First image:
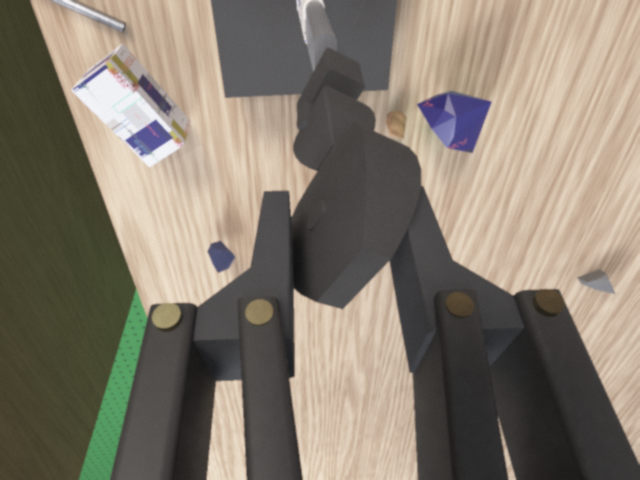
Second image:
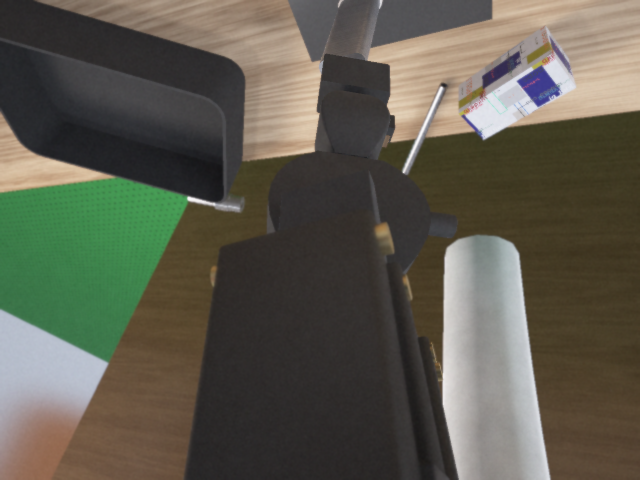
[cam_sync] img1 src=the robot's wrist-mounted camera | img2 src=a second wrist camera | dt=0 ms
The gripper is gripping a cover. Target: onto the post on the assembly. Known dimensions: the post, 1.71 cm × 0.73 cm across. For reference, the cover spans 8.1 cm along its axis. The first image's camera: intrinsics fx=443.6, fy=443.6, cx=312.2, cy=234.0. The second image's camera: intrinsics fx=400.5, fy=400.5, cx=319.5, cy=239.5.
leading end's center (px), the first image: (326, 84)
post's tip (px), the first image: (325, 61)
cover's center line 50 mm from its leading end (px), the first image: (339, 182)
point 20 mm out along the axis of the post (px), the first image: (332, 84)
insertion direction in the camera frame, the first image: [-0.08, -0.64, 0.76]
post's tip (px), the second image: (342, 66)
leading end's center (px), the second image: (353, 74)
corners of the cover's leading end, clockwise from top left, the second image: (324, 52), (390, 64), (381, 95), (319, 85)
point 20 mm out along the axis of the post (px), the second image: (332, 101)
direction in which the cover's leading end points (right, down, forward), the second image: [0.08, -0.83, 0.56]
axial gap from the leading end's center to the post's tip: 7 mm
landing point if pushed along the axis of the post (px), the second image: (356, 63)
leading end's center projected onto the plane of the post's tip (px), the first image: (324, 76)
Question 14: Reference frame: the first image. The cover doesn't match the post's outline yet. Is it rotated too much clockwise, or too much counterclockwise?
It's rotated too much clockwise.
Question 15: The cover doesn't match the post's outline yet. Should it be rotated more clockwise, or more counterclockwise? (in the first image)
It should be rotated more counterclockwise.
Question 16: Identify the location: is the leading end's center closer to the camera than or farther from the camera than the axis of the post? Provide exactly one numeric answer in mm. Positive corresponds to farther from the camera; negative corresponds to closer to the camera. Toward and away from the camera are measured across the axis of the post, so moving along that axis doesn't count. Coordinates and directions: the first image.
5
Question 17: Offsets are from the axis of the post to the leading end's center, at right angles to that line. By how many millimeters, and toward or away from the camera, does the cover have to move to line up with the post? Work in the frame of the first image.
5 mm toward the camera.
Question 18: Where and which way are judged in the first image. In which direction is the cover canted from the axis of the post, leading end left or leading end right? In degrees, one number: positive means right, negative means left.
4
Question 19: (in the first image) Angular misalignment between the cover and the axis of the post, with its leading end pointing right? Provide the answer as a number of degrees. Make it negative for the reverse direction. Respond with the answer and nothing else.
4
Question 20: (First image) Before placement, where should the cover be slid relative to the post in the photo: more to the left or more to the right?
It should be slid more to the right.
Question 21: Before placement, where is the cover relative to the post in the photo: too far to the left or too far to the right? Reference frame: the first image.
It's too far to the left.
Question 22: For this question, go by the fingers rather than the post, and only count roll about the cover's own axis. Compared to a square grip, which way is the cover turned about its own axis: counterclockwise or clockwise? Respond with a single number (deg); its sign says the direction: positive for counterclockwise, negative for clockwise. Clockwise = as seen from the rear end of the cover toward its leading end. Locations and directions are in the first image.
-28
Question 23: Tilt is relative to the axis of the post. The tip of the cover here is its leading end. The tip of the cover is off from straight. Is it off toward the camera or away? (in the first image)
toward
